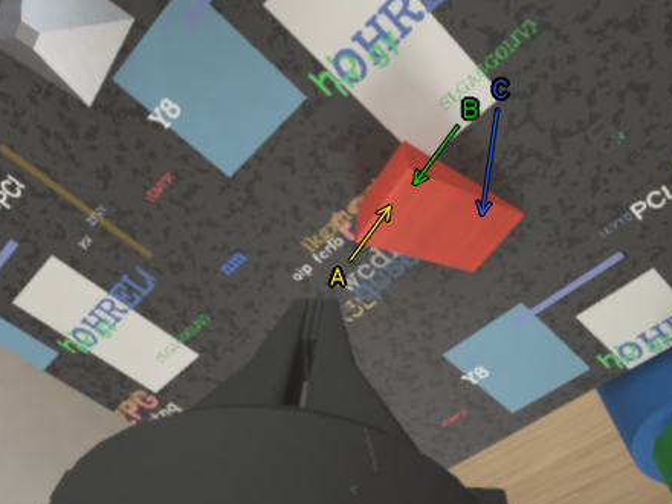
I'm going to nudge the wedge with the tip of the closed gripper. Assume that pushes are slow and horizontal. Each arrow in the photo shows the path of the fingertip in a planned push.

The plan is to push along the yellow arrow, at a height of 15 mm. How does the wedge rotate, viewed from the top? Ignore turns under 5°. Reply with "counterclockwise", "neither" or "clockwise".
clockwise
